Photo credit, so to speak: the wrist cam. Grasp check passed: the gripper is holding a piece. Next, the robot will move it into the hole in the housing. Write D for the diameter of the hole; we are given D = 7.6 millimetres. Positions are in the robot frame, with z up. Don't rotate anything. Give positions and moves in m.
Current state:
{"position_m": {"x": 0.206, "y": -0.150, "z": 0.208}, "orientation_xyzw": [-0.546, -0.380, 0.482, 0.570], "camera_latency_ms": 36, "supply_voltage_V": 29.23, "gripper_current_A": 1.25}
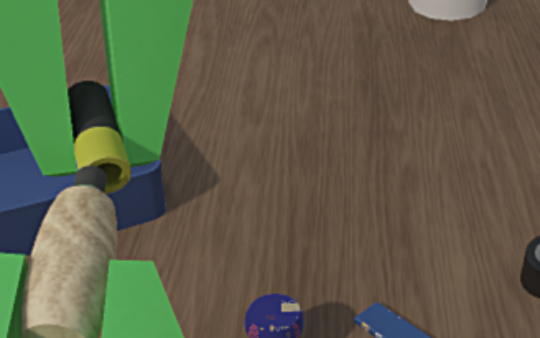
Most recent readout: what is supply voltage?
29.23 V
